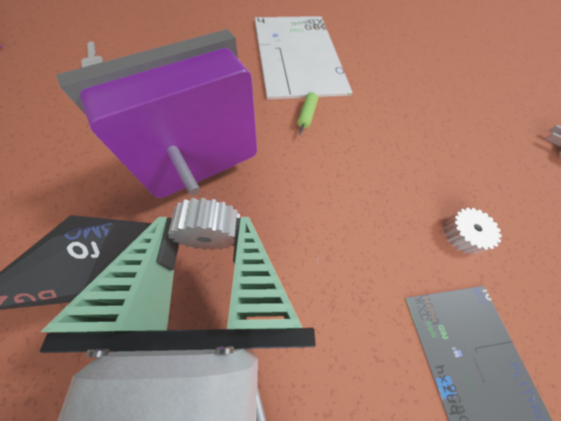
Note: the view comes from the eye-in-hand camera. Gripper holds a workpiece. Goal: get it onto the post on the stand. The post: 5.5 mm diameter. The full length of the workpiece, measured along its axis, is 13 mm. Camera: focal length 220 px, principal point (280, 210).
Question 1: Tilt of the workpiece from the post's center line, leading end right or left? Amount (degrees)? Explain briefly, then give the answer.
Leading end at (208, 214)
10 mm back along its center line: (205, 234)
If it were straight, that would be at (217, 231)
The difference has a component of 12.2 px left
At about 2.35 px/mm, that's 12.2 / 2.35 = 5.2 mm
Its rear end leans asin(5.2 / 10) = 31° that way, so its leading end points right
Answer: Right, 31°
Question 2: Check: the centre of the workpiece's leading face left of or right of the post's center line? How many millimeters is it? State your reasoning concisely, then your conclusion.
Leading end at (208, 214), post at (194, 191)
Gap along the axis ≈ 14.8 mm
Pushed straight on, it lands at (195, 190)
Its miss has a component of 1.4 px right
Scale that way ≈ 2.13 px/mm
Offset = 1.4 / 2.13 = 0.7 mm
Answer: Right, 0.7 mm
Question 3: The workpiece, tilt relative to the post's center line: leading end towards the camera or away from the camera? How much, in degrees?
Away, 2°
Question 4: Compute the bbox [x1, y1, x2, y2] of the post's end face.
[189, 187, 200, 195]
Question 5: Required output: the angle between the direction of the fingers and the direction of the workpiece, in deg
0°
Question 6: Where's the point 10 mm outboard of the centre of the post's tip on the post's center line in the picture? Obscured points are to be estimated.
(202, 207)
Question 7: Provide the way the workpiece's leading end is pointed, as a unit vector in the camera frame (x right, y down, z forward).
[-0.02, -0.88, 0.48]
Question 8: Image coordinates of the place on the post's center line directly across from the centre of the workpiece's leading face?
(207, 215)
